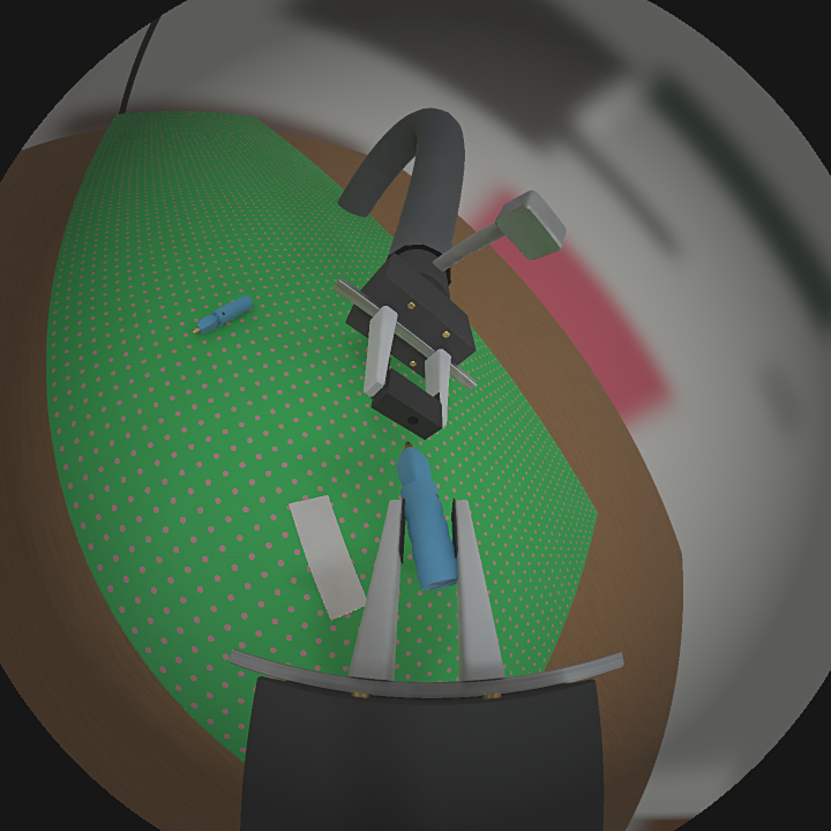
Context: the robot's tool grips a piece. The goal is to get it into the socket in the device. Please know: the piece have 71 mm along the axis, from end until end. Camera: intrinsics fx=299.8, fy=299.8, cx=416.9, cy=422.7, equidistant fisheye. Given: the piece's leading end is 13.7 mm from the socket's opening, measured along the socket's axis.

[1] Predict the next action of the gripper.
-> Tilt the piece's tail end 13° to the left, pivoting on its tip. Shift the piece 2.3 mm to the right and 1.8 mm nearer to the camera. Then push it straight in.
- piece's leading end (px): [407, 443]
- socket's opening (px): [412, 420]
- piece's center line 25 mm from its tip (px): [417, 485]
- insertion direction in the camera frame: [0.02, -0.73, 0.68]
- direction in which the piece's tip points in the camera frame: [-0.20, -0.71, 0.67]
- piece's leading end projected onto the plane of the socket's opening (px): [408, 422]
